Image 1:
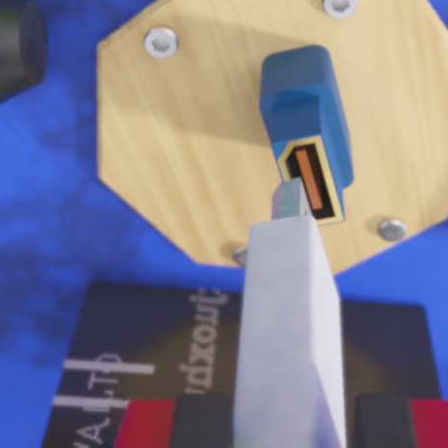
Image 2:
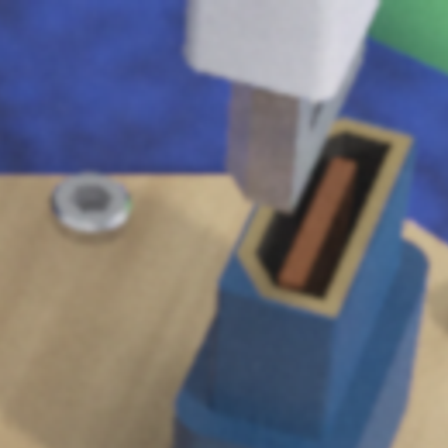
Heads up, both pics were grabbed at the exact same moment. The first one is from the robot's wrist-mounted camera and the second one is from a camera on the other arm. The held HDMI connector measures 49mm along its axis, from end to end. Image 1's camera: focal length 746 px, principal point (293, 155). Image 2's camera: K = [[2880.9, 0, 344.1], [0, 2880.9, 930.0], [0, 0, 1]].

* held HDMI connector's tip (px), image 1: (296, 216)
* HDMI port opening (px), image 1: (309, 184)
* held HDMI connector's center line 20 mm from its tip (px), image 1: (294, 328)
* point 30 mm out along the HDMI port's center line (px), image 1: (314, 349)
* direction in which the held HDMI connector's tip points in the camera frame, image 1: [0.01, -0.60, 0.80]
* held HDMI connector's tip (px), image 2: (289, 128)
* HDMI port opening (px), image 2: (319, 210)
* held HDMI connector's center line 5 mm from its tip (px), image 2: (295, 57)
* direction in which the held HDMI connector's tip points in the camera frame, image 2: [-0.08, 0.56, 0.82]
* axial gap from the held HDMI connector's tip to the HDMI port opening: 5.9 mm
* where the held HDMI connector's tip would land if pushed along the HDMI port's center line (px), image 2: (281, 207)
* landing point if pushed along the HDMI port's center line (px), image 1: (296, 189)
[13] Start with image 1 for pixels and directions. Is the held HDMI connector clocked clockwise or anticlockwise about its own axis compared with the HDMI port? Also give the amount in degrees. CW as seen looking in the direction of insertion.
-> 0°
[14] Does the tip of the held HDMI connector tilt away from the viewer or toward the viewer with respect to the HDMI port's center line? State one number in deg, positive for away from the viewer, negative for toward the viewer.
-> 0
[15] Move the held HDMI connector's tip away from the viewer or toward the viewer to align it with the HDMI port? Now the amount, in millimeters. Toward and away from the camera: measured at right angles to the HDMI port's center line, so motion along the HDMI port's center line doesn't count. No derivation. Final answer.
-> 1.1 mm toward
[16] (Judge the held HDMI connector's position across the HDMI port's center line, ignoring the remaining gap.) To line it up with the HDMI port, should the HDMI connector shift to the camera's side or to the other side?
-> the camera's side
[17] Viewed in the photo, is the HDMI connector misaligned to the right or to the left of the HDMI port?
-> Left
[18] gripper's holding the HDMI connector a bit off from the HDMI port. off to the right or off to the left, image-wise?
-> to the left
